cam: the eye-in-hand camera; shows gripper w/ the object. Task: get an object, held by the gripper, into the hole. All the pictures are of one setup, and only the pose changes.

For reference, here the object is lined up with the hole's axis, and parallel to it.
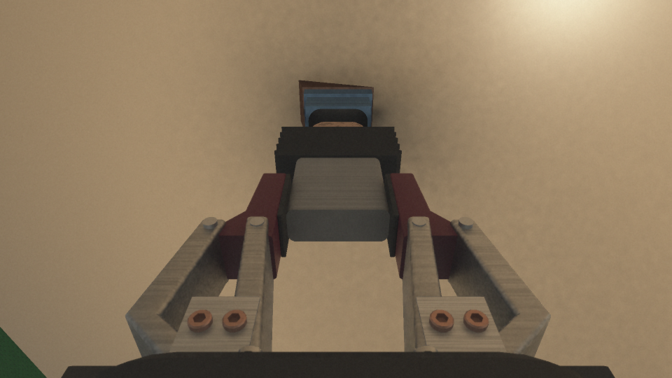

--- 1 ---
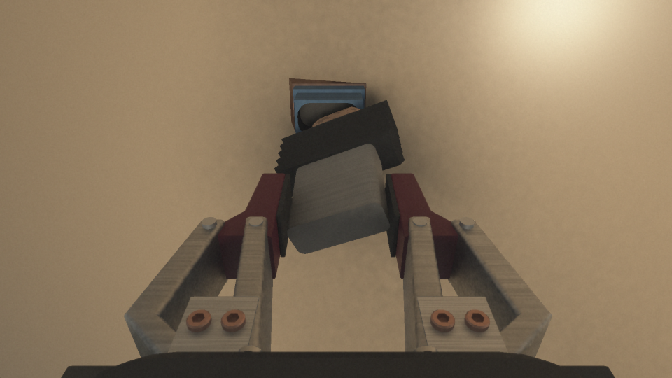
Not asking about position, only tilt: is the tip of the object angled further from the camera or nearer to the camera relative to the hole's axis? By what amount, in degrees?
Nearer, 10°

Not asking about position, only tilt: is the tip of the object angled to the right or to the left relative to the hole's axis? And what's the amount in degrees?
0°

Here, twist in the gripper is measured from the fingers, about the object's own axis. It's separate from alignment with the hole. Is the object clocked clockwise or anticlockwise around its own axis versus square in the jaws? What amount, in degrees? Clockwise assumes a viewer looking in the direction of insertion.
Anticlockwise, 22°

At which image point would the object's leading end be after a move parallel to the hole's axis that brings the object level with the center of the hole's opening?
(339, 120)

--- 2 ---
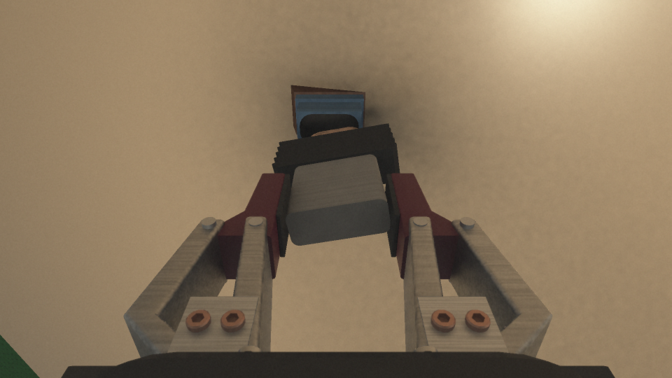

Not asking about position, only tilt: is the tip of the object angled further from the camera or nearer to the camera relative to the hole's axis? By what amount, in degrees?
Further, 4°

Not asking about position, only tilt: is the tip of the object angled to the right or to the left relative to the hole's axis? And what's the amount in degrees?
Left, 1°

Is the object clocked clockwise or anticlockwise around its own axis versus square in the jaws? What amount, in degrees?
Anticlockwise, 10°

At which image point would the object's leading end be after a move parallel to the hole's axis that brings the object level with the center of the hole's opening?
(336, 132)

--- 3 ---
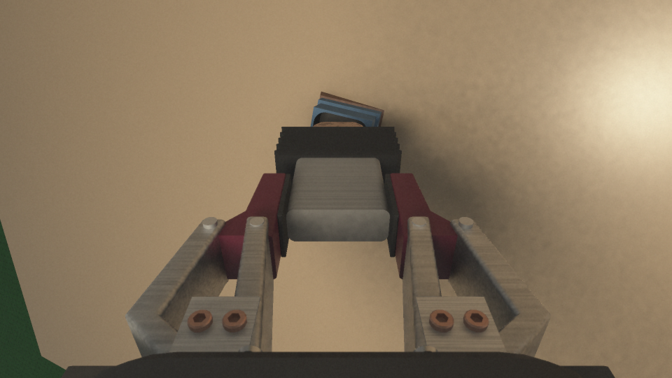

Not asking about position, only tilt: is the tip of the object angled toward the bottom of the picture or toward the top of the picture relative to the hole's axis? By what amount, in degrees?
Up, 11°

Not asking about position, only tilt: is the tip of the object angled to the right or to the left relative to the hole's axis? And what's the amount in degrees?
Left, 13°

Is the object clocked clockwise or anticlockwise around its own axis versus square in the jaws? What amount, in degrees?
0°

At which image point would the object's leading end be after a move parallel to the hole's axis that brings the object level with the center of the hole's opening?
(346, 124)

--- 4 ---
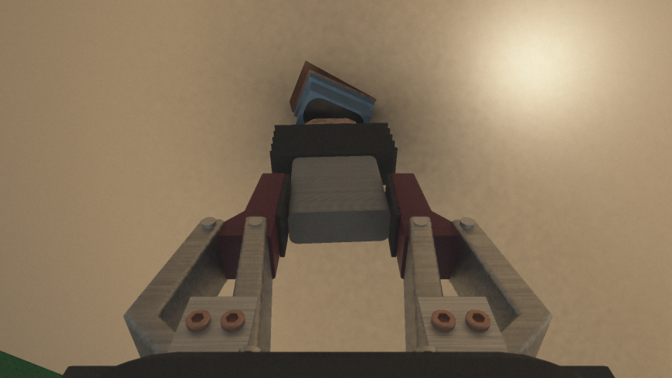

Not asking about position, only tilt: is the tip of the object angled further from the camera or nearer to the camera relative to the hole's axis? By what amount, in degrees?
Nearer, 2°

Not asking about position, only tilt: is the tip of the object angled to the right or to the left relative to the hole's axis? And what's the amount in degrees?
Left, 3°

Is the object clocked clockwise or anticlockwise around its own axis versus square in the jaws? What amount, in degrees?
0°

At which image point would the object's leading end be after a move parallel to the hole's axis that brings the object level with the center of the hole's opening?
(330, 125)

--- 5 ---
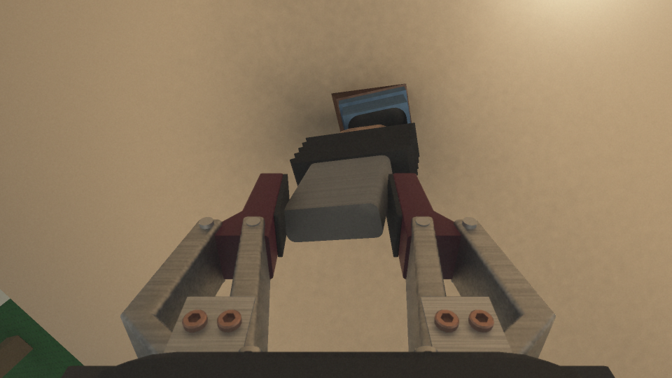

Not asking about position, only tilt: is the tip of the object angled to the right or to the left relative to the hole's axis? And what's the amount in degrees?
Right, 11°

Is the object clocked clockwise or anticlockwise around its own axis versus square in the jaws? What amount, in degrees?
Anticlockwise, 13°

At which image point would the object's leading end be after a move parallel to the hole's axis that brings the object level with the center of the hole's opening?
(364, 128)

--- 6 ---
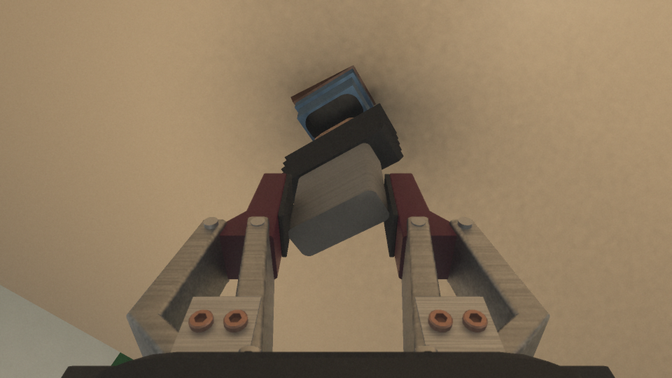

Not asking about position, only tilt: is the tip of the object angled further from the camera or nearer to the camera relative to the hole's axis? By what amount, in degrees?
Further, 1°

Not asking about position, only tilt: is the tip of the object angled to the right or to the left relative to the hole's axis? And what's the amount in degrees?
Right, 1°

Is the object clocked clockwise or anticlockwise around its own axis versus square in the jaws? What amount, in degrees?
Anticlockwise, 31°

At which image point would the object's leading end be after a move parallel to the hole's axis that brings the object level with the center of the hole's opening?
(339, 126)

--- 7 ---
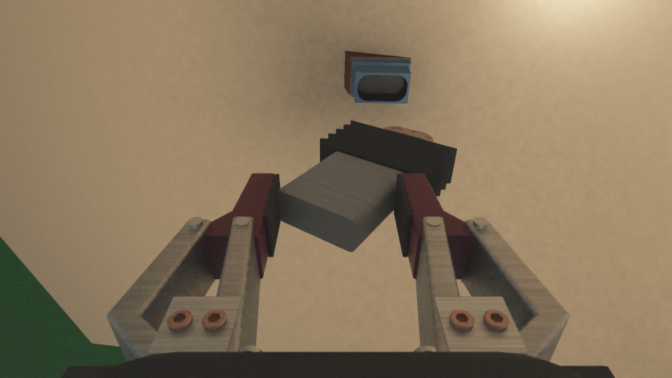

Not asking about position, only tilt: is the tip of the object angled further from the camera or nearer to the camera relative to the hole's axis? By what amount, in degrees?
Further, 15°

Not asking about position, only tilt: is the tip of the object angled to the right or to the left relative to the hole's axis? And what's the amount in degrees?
Right, 31°

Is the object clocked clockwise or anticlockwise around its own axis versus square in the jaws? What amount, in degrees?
Clockwise, 1°

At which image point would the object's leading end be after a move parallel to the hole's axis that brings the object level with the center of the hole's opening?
(394, 88)
